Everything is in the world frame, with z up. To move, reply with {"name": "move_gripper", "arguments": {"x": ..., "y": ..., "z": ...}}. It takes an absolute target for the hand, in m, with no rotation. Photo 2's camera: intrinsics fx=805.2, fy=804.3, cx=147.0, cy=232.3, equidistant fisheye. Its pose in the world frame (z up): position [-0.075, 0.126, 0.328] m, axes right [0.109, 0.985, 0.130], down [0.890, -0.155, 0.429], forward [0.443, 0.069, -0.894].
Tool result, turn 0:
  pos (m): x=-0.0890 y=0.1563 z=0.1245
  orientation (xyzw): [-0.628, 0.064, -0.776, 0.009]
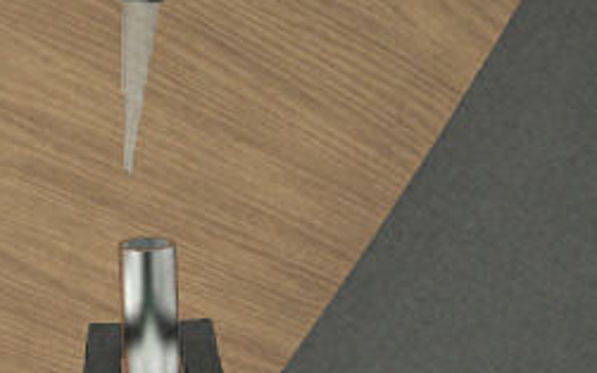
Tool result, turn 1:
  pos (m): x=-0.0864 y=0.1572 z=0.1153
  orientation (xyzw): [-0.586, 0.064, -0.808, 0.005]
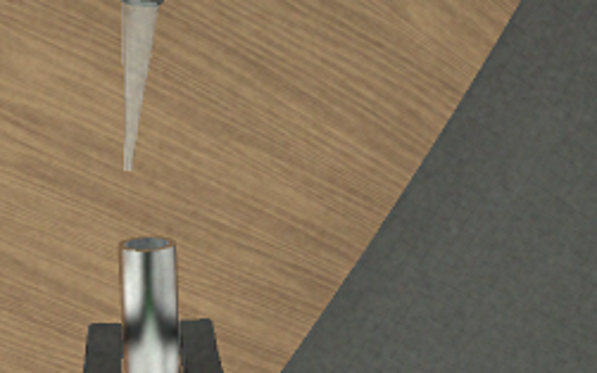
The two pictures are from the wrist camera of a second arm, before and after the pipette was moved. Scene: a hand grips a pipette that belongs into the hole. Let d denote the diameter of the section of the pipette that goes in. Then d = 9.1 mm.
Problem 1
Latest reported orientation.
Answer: [-0.586, 0.064, -0.808, 0.005]
